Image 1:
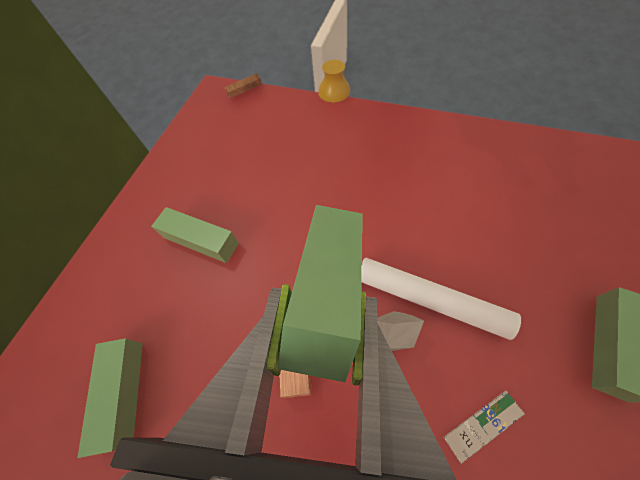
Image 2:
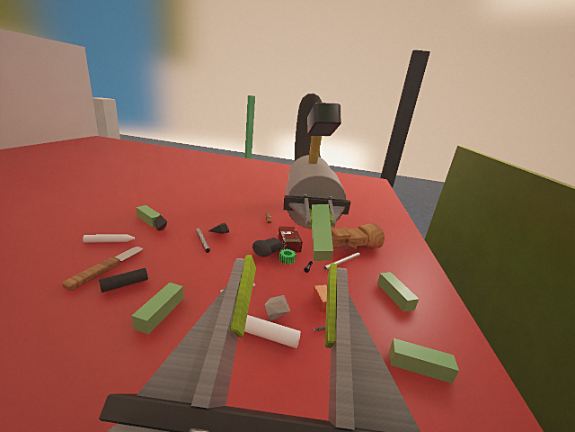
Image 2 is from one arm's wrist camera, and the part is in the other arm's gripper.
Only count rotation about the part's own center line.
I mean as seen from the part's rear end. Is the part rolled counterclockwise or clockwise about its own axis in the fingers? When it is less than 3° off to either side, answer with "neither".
Clockwise
